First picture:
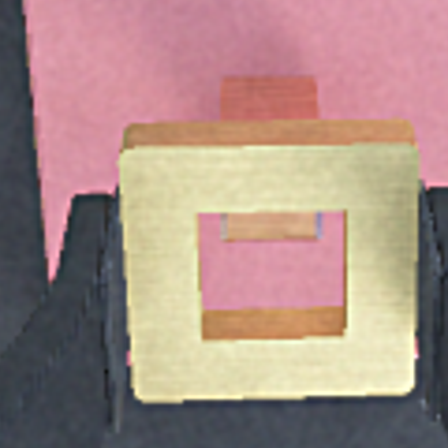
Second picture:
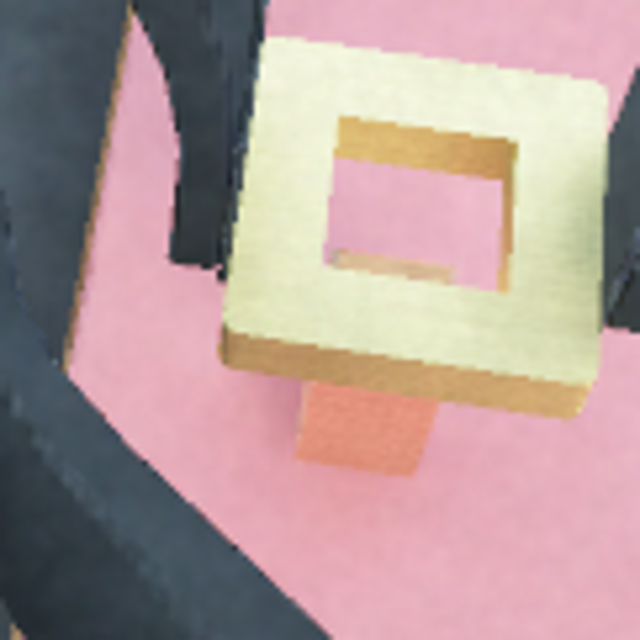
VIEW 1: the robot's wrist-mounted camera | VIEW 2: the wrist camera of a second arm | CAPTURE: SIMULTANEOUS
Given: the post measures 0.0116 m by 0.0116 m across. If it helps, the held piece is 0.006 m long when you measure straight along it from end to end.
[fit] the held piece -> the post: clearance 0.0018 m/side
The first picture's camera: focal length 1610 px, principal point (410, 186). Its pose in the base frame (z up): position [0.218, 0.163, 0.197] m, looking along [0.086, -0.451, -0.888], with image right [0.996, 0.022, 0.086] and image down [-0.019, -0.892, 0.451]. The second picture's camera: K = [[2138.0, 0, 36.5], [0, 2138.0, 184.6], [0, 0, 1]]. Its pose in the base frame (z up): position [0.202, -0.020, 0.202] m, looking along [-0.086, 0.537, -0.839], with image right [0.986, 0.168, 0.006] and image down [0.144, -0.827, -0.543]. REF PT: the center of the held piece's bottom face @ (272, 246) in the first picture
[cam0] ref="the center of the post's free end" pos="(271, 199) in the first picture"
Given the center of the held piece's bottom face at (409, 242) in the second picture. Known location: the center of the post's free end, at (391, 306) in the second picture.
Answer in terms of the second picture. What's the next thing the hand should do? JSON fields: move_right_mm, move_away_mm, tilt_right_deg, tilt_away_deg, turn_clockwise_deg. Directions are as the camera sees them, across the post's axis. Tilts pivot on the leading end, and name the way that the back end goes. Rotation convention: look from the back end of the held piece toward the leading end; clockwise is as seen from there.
{"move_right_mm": 0.0, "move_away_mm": 0.0, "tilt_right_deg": 0, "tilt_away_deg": 0, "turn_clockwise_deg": 0}

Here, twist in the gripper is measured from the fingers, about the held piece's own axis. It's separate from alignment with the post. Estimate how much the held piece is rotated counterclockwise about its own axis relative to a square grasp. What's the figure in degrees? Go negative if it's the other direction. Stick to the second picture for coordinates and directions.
0.0

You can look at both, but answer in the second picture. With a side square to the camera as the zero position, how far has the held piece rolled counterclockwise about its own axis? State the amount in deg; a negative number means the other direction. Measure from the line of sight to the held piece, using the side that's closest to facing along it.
9.3
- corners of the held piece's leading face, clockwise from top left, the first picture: (122, 121), (414, 116), (408, 360), (138, 368)
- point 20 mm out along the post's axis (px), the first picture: (272, 288)
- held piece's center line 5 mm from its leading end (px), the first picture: (272, 270)
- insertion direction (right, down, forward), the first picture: [-0.09, -0.45, 0.89]
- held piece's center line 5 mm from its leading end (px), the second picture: (418, 211)
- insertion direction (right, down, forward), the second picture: [-0.01, 0.54, 0.84]
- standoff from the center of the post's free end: 11 mm
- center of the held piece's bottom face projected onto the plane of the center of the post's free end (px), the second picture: (391, 306)
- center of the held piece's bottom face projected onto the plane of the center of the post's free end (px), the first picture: (271, 199)
